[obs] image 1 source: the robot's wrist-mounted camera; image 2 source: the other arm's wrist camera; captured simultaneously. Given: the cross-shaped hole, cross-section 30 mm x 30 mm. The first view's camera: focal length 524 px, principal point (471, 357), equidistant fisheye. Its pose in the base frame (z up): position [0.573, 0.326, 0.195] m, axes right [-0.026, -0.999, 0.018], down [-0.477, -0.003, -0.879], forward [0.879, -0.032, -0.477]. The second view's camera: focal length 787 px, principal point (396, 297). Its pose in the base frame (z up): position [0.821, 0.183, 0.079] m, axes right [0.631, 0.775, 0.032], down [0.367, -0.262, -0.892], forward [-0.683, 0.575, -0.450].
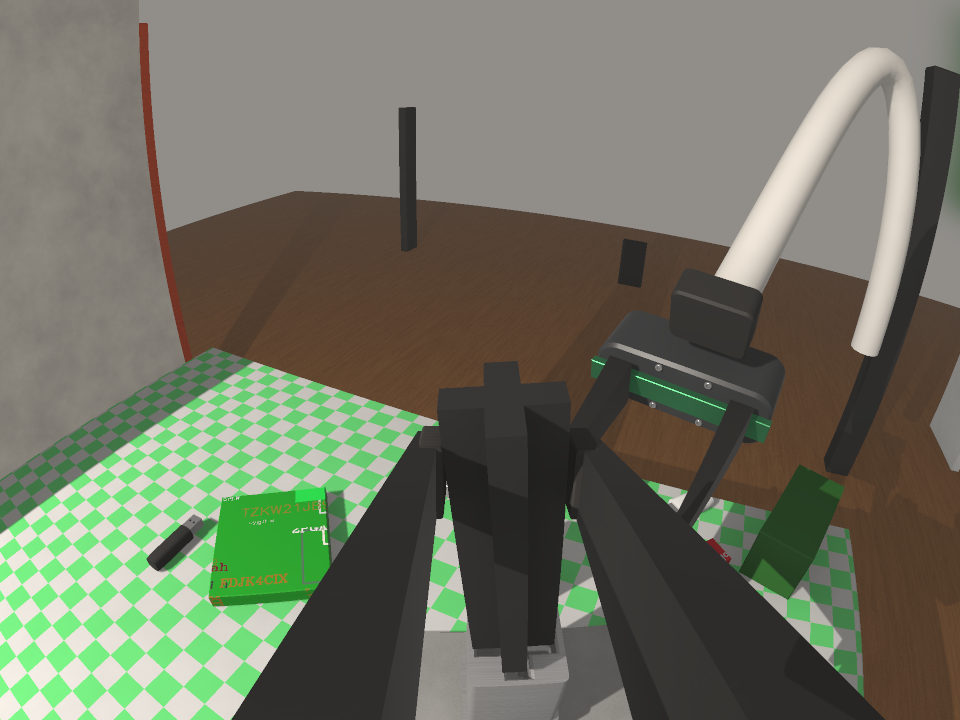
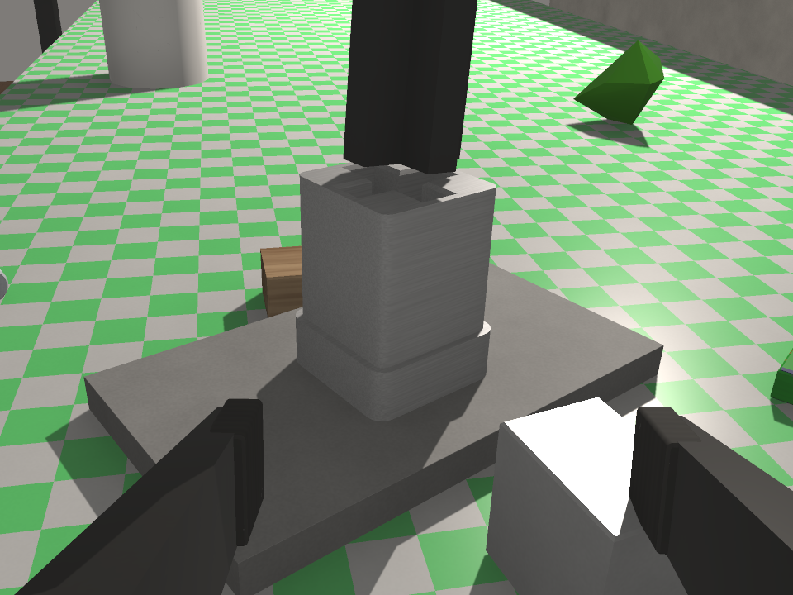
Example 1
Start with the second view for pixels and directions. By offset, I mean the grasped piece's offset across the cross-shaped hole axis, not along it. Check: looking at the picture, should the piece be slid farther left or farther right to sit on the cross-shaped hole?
Farther left

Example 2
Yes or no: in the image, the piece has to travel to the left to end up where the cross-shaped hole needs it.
Yes

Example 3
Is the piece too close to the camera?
No.

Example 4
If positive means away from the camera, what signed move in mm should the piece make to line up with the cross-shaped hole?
-1.0 mm

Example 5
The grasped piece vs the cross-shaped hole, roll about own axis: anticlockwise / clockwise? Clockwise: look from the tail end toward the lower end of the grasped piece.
clockwise

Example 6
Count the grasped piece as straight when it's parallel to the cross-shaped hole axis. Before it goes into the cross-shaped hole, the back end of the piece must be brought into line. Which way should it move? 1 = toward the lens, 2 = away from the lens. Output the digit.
1

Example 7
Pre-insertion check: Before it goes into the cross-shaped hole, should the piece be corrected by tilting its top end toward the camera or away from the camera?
Its top end should be tilted 5° toward the camera.
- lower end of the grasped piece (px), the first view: (512, 637)
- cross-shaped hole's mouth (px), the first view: (516, 643)
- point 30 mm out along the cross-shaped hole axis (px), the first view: (523, 600)
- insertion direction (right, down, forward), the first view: [-0.02, 0.88, 0.48]
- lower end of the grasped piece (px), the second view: (402, 159)
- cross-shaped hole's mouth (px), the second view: (397, 179)
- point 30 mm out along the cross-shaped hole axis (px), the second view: (401, 55)
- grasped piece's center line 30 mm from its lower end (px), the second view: (414, 31)
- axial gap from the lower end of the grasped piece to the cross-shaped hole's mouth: 5.1 mm
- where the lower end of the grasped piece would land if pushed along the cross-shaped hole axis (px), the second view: (402, 178)
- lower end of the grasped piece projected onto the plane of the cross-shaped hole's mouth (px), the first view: (511, 644)

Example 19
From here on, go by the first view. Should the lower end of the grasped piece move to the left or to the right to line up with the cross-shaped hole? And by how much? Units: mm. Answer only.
right, 1.6 mm

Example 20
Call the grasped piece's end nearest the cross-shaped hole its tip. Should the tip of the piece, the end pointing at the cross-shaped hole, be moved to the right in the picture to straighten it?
No

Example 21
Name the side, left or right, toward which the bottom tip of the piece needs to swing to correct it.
left
